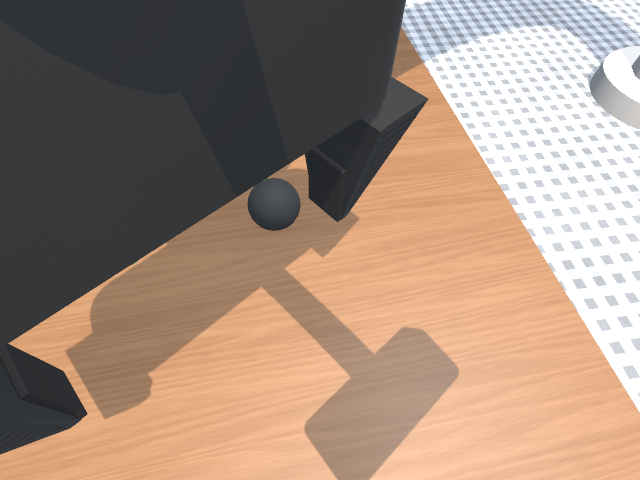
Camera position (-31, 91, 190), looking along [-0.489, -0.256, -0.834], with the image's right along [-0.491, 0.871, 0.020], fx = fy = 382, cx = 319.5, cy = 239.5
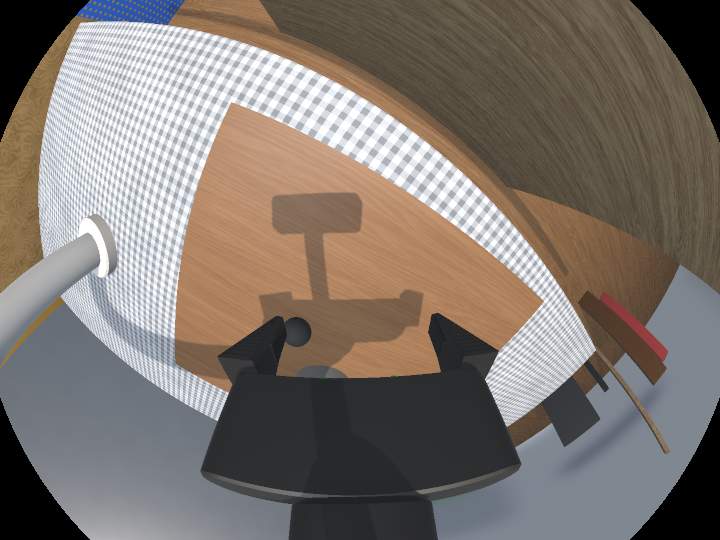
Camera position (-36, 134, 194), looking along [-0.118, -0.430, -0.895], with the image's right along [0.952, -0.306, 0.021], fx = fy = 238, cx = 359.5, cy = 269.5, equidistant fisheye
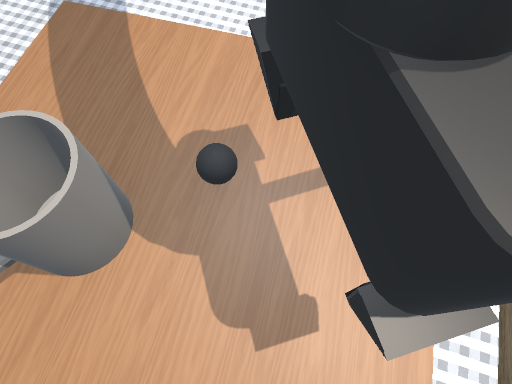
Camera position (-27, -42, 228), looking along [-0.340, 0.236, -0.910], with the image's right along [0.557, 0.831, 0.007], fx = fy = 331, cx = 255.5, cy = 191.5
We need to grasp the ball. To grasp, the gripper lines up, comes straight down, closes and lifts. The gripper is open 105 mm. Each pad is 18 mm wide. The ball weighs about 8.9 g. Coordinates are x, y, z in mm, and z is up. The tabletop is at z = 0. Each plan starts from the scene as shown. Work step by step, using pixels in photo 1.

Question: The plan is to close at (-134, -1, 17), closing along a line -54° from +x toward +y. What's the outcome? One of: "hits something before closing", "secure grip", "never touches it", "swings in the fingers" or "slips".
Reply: Open fingertips: (166, 217) and (351, 202)
Their height above the table: 17 mm
Way in: clear.
The fingers overlap it by 13 mm from their tips.
Width at the pads: 29 mm
Once gripped, the pads press on it about 10° from head-on.
Weight: about 8.9 g
Center of mass: (274, 204), 5 mm horizontally from the middle of where it's gripped
The pads can hold that.
Answer: secure grip

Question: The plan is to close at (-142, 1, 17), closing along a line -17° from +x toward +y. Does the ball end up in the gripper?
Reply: Open fingertips: (195, 254) and (337, 158)
Their height above the table: 17 mm
Way in: clear.
The fingers overlap it by 13 mm from their tips.
Width at the pads: 29 mm
Once gripped, the pads press on it about 10° from head-on.
Weight: about 8.9 g
Center of mass: (274, 204), 1 mm horizontally from the middle of where it's gripped
The pads can hold that.
Answer: Yes.

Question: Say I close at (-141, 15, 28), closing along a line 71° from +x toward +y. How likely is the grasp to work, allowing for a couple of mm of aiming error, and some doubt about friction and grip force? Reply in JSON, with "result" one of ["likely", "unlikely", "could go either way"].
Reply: Open fingertips: (234, 148) and (358, 262)
Their height above the table: 28 mm
Way in: clear.
The fingers overlap it by 2 mm from their tips.
They meet a corner or a slope.
That's too steep for friction to hold.
Answer: {"result": "unlikely"}

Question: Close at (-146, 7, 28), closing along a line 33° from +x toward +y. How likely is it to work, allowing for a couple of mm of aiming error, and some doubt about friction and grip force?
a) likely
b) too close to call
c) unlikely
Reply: Open fingertips: (283, 125) and (286, 271)
Their height above the table: 28 mm
Way in: clear.
The fingers overlap it by 3 mm from their tips.
They meet a corner or a slope.
That's too steep for friction to hold.
Answer: c

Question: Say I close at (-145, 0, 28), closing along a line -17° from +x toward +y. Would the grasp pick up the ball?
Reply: Open fingertips: (191, 237) and (338, 141)
Their height above the table: 28 mm
Way in: clear.
The fingers overlap it by 3 mm from their tips.
They meet a corner or a slope.
That's too steep for friction to hold.
Answer: No.

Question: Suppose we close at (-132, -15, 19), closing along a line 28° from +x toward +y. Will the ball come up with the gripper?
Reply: Open fingertips: (224, 282) and (250, 137)
Their height above the table: 19 mm
Way in: clear.
The fingers overlap it by 6 mm from their tips.
They meet a corner or a slope.
That's too steep for friction to hold.
Answer: No.

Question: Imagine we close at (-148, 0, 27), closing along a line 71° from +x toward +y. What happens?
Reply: Open fingertips: (222, 134) and (339, 240)
Their height above the table: 27 mm
Way in: a finger hits the mug at (163, 43).
Answer: A finger hits the mug on the way in.
